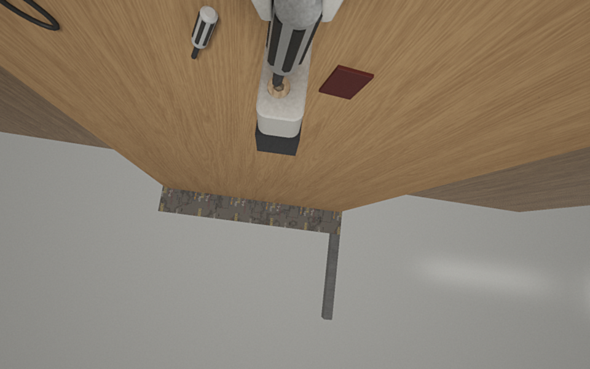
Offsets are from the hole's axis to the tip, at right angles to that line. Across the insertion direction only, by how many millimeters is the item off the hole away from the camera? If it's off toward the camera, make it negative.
-2.6 mm
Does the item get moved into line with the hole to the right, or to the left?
right
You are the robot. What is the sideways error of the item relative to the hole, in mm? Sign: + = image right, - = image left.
-1.3 mm
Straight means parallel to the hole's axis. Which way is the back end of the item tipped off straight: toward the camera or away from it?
The back end is tipped toward the camera.
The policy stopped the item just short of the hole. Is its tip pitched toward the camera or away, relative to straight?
Its tip is pitched away from the camera.
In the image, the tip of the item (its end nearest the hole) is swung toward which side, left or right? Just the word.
left
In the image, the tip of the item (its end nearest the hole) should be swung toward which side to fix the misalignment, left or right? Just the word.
right
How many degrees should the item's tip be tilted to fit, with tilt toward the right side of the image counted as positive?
4°
